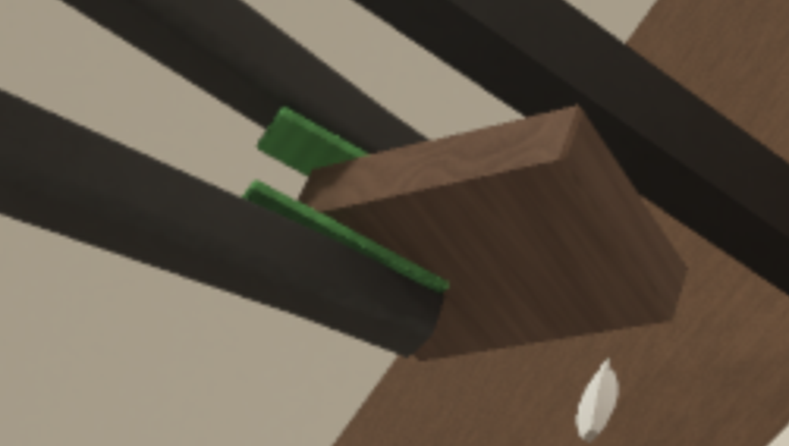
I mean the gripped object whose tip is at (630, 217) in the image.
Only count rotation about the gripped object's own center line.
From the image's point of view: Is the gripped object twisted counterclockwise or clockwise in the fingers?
clockwise

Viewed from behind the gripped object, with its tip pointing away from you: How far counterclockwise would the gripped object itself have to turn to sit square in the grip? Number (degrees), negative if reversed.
-5
